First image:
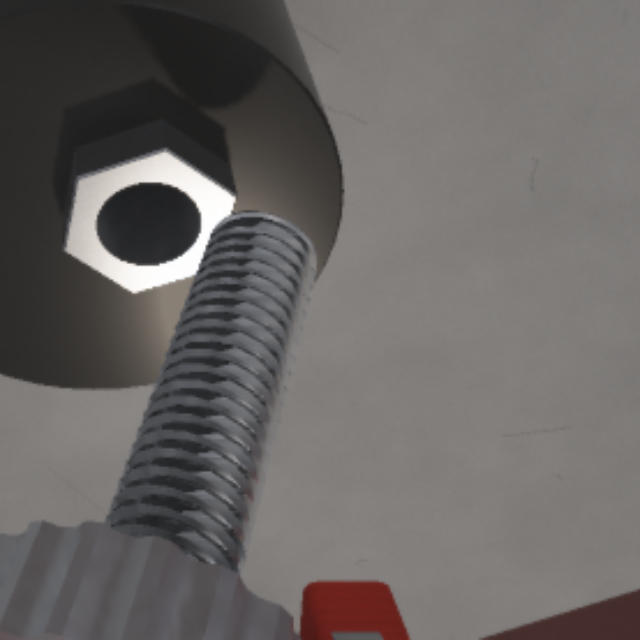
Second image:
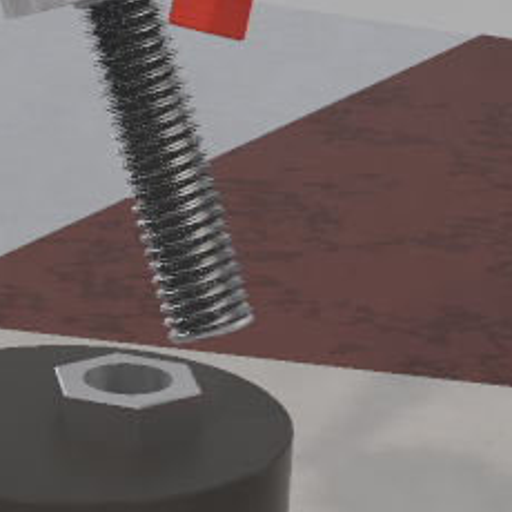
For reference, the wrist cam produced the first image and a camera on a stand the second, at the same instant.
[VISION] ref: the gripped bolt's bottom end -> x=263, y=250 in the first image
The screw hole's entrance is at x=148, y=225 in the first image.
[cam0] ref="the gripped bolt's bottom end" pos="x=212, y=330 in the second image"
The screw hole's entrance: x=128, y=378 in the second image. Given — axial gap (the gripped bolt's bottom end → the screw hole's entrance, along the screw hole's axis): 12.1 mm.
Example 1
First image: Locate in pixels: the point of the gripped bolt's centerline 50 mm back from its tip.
x=170, y=554
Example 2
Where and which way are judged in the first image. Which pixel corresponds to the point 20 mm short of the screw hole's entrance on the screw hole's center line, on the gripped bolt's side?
x=158, y=314
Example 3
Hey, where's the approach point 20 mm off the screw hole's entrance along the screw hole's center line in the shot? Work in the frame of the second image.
x=131, y=273
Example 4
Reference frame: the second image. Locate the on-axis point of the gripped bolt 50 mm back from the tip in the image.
x=133, y=52
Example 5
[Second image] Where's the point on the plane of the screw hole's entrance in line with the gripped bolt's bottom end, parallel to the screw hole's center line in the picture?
x=209, y=394
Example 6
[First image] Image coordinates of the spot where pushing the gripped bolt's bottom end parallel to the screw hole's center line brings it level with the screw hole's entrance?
x=251, y=199
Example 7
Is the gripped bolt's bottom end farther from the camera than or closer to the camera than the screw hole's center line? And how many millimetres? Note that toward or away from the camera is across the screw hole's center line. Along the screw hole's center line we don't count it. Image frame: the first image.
closer, 1.9 mm
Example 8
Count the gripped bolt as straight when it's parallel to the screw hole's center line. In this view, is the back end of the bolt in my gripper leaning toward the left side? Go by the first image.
Yes
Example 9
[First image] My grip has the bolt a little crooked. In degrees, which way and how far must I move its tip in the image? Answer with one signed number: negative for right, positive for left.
20°
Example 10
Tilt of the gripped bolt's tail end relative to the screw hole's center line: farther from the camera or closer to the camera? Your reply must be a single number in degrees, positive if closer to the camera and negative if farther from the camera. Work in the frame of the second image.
-10
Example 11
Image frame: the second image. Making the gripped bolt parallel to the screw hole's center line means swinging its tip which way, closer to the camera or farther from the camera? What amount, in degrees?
farther, 10°
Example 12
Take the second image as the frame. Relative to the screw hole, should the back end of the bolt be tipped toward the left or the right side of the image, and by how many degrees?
Toward the right side, 18 degrees
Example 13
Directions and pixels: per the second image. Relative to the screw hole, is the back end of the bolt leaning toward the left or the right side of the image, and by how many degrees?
Toward the left side, 18 degrees
